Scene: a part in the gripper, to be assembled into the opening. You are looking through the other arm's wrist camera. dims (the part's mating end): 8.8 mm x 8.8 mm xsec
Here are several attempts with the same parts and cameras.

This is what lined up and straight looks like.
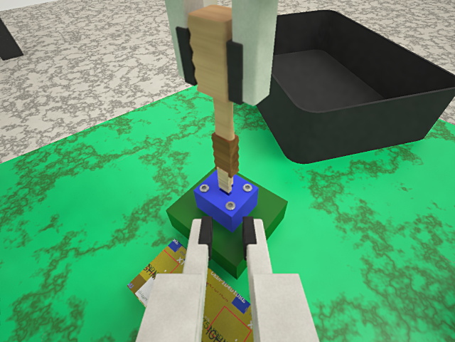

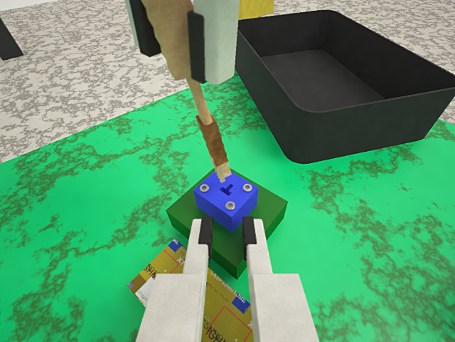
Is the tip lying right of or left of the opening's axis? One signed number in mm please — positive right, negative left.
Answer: -1.5
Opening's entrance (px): (228, 188)

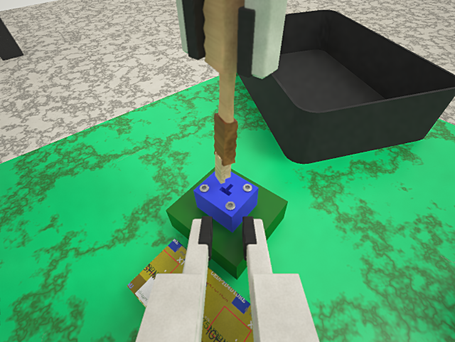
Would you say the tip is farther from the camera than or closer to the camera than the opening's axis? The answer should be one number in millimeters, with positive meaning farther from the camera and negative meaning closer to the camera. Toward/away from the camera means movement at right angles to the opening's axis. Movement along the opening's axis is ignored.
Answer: 0.9
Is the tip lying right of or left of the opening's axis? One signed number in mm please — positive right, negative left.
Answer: -2.4
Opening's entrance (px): (228, 188)

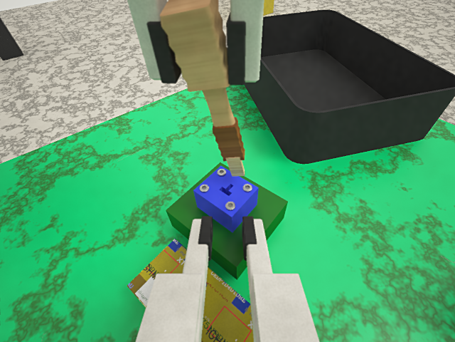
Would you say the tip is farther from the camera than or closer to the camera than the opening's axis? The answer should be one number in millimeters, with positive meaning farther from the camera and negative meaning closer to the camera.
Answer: 8.3
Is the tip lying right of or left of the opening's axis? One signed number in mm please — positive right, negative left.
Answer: 7.9
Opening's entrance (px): (228, 188)

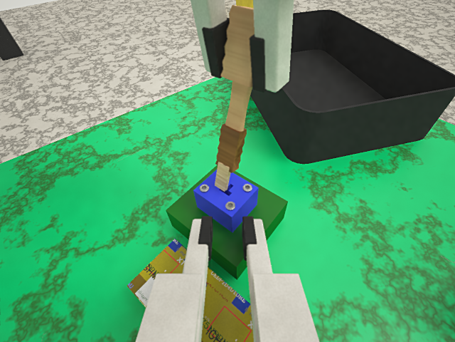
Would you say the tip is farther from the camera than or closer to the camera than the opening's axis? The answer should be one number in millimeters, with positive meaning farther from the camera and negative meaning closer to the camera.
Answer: 1.8
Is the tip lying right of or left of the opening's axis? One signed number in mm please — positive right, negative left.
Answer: -3.1
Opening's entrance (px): (228, 188)

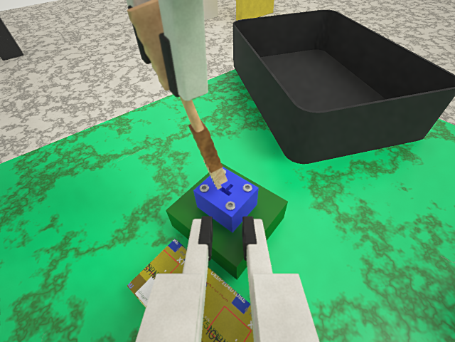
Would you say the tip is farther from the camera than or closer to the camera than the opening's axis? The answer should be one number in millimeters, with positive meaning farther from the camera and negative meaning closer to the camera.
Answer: -0.6
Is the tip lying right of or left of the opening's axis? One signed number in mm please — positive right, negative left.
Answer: -4.4
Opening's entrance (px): (228, 188)

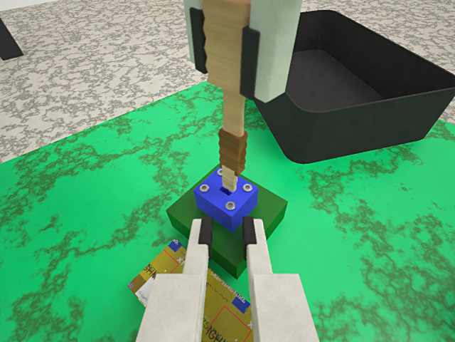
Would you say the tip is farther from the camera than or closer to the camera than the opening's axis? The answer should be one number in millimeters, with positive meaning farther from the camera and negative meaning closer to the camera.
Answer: -4.3
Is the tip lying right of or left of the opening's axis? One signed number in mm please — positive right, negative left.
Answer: 2.7
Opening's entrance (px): (228, 188)

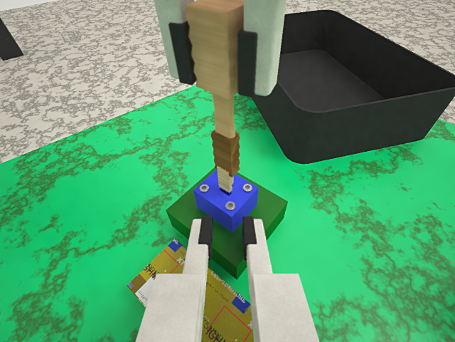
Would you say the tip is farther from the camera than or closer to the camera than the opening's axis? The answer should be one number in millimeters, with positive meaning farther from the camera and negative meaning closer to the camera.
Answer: -2.2
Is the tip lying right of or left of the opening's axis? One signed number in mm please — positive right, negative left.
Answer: 0.2
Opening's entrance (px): (228, 188)
